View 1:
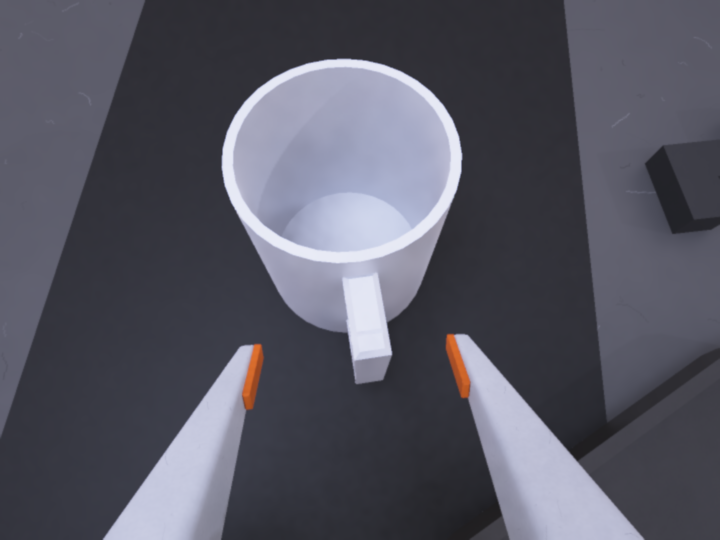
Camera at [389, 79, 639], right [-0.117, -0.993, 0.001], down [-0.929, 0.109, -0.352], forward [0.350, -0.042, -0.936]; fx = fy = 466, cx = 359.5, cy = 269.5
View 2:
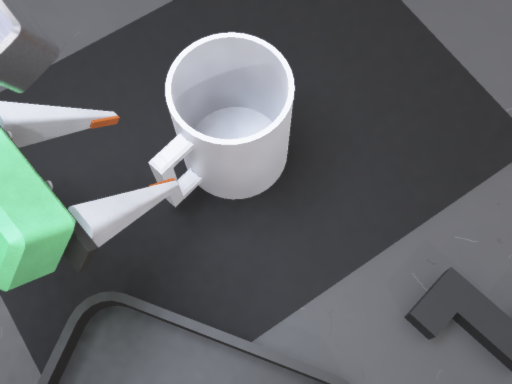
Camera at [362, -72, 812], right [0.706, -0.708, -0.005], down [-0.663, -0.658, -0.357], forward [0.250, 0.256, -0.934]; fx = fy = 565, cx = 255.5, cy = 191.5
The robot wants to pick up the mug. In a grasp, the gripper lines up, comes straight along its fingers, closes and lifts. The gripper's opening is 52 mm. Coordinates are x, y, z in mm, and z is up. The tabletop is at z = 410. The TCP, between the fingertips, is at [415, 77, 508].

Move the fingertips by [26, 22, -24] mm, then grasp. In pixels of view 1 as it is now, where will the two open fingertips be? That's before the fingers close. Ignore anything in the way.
[209, 298] and [359, 290]

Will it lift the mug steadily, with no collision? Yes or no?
No

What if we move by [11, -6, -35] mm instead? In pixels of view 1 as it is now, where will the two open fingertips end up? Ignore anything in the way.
[295, 337] and [438, 330]

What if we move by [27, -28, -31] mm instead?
[352, 283] and [493, 277]

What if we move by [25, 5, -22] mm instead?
[256, 291] and [406, 284]

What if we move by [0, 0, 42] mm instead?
[218, 309] and [481, 296]
